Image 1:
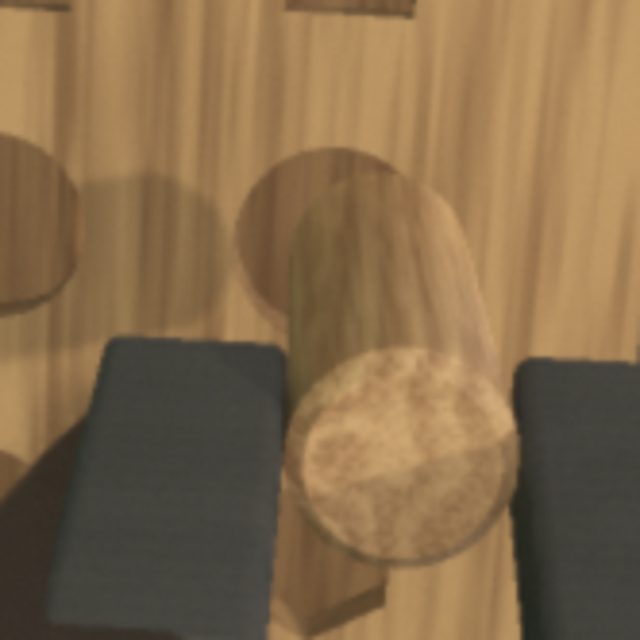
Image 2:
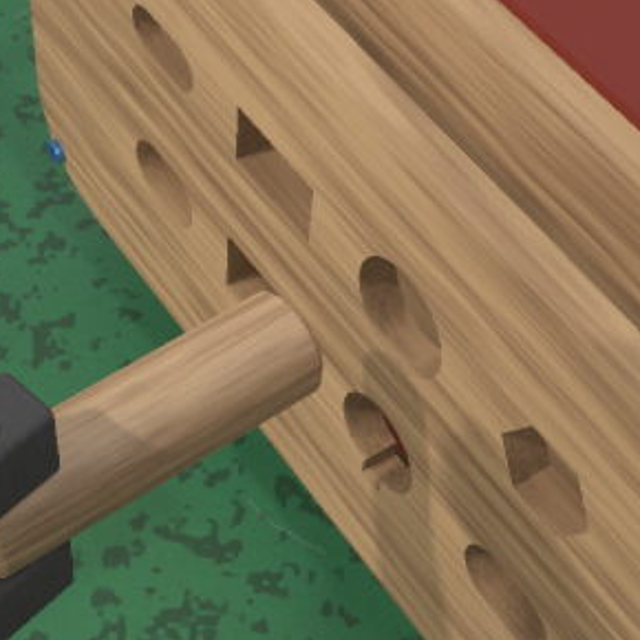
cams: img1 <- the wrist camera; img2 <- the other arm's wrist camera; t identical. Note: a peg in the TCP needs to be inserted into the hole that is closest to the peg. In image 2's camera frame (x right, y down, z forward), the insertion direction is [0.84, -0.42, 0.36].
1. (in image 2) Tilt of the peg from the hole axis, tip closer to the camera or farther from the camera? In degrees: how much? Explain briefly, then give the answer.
Tip at (293, 338)
20 mm back along its center line: (136, 429)
If it were straight, that would be at (130, 423)
The difference has a component of 2.6 px closer to the camera
At about 2.63 px/mm, that's 2.6 / 2.63 = 1.0 mm
Its tail end leans asin(1.0 / 20) = 3° that way, so its tip points farther from the camera
So: farther, 3 deg
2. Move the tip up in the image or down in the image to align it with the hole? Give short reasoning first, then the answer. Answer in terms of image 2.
Tip at (293, 338), hole at (399, 317)
Gap along the axis ≈ 12.7 mm
Pushed straight in, it lands at (390, 287)
Its miss has a component of 31.3 px up in the image
Scale that way ≈ 9.23 px/mm
Offset = 31.3 / 9.23 = 3.4 mm
So: down
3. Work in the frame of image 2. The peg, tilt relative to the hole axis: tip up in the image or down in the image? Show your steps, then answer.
Tip at (293, 338)
20 mm back along its center line: (136, 429)
If it were straight, that would be at (130, 423)
The difference has a component of 7.8 px down in the image
At about 9.95 px/mm, that's 7.8 / 9.95 = 0.8 mm
Its tail end leans asin(0.8 / 20) = 2° that way, so its tip points up in the image
So: up
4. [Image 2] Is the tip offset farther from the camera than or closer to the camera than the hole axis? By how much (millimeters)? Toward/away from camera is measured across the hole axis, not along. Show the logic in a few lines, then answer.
Tip at (293, 338), hole at (399, 317)
Gap along the axis ≈ 12.7 mm
Pushed straight in, it lands at (390, 287)
Its miss has a component of 6.4 px closer to the camera
Scale that way ≈ 3.96 px/mm
Offset = 6.4 / 3.96 = 1.6 mm
So: closer, 1.6 mm
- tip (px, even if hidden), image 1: (377, 256)
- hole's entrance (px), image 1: (332, 247)
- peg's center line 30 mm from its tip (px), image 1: (395, 403)
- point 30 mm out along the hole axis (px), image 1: (328, 348)
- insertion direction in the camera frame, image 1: [0.05, -0.33, 0.94]
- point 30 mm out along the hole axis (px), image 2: (164, 443)
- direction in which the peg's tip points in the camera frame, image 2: [0.80, -0.44, 0.41]
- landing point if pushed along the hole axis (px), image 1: (375, 221)
